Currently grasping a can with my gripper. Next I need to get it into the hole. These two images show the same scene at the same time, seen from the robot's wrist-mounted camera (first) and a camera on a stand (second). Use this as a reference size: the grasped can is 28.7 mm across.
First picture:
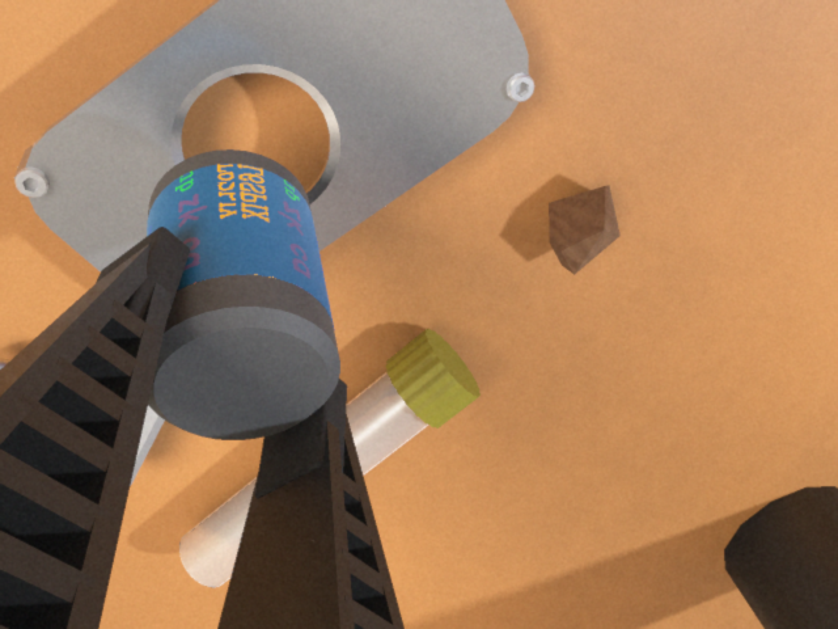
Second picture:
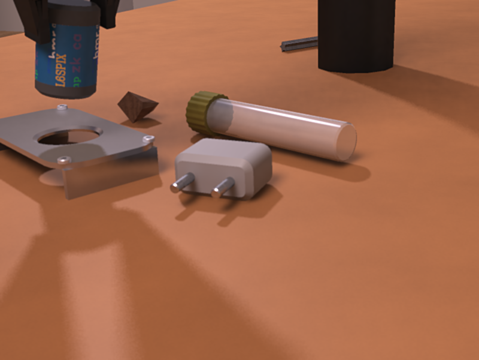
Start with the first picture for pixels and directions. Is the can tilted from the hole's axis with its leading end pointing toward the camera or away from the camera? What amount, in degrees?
Toward, 8.8 degrees

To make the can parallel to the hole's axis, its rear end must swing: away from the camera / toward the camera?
Toward

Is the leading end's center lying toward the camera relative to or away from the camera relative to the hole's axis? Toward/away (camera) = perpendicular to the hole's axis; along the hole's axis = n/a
Away

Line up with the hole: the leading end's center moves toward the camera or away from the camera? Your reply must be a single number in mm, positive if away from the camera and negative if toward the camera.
-2.0

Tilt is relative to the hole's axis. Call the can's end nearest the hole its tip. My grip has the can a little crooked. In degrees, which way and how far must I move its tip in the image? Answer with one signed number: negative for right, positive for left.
1.7°
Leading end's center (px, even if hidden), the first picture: (231,211)
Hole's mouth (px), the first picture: (258,148)
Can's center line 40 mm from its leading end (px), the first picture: (242,373)
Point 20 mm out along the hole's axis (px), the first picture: (266,190)
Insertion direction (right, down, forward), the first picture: [-0.25, -0.57, 0.78]
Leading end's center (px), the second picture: (65,92)
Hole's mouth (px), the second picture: (68,134)
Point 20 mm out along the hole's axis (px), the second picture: (63,95)
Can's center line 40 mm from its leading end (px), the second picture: (68,8)
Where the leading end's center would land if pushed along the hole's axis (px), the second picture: (71,138)
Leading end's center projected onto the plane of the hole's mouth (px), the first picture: (225,160)
